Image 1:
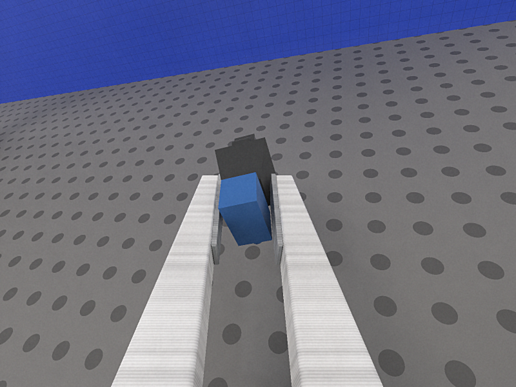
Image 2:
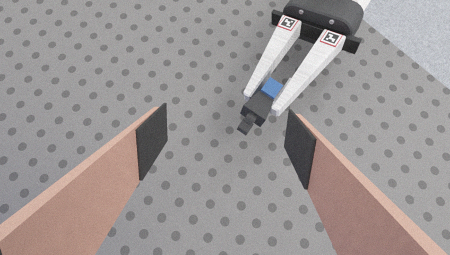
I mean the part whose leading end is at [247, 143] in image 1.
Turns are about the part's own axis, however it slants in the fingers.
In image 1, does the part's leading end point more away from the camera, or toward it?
away
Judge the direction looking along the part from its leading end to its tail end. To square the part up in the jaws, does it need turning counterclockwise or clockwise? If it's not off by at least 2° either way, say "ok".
counterclockwise
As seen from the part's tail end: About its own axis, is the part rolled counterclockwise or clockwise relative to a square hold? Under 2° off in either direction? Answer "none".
counterclockwise
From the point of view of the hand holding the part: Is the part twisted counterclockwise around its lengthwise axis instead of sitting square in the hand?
yes
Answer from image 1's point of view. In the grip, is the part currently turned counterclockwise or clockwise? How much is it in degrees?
counterclockwise, 17°
